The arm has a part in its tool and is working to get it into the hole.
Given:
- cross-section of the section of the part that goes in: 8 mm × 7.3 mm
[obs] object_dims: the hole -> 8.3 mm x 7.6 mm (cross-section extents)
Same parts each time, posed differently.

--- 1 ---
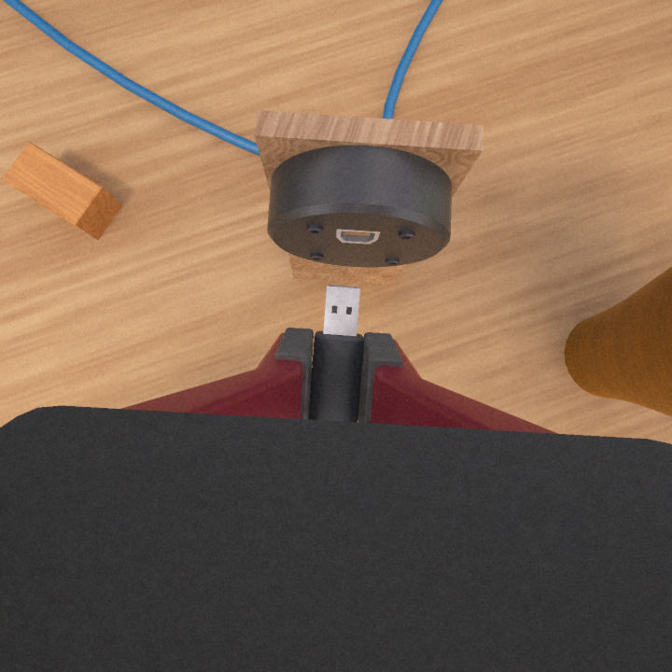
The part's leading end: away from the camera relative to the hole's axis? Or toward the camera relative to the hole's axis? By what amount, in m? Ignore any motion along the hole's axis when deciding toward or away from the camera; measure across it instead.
Toward, 0.0001 m

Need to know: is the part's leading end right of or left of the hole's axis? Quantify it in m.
Left, 0.0028 m
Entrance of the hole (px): (357, 237)
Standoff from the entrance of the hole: 0.0127 m

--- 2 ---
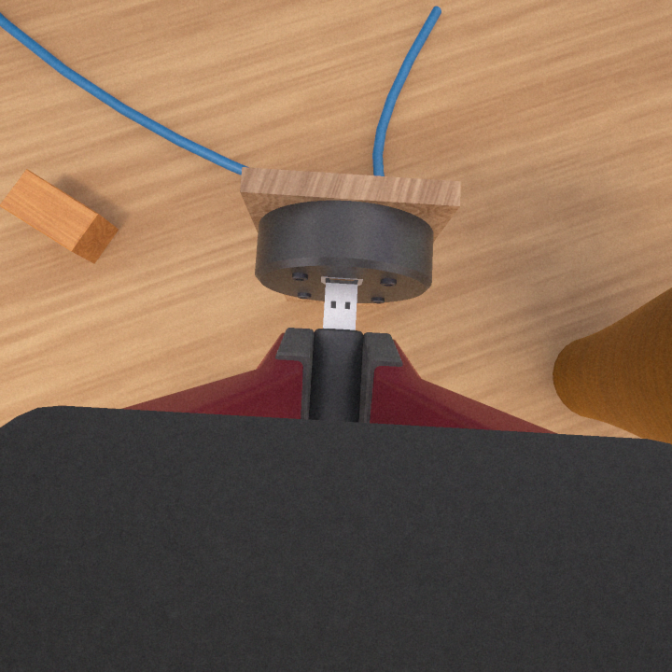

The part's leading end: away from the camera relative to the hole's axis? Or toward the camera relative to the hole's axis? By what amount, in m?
0.0000 m

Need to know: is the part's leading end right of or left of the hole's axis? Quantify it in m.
0.0000 m
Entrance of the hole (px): (341, 282)
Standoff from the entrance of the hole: 0.0009 m

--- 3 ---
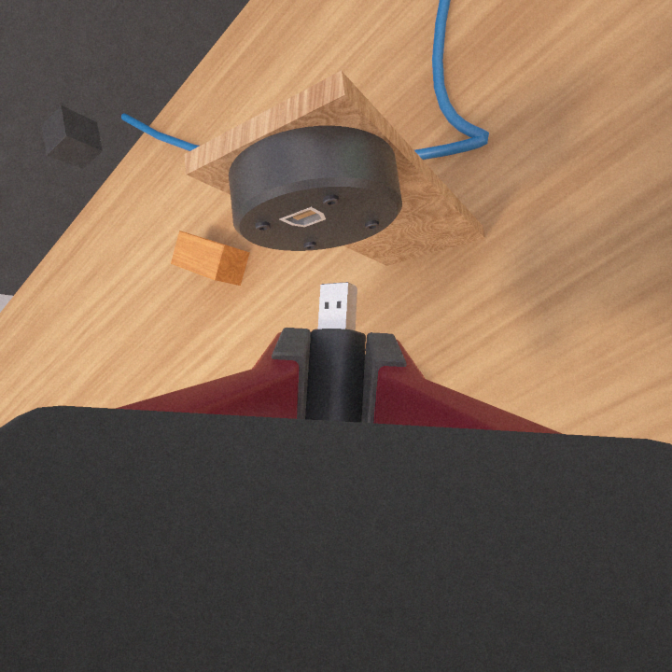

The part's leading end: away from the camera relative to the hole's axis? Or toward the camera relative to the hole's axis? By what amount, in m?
Toward, 0.0032 m

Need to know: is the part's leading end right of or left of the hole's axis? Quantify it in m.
Right, 0.0072 m
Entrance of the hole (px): (305, 218)
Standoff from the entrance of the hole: 0.0207 m
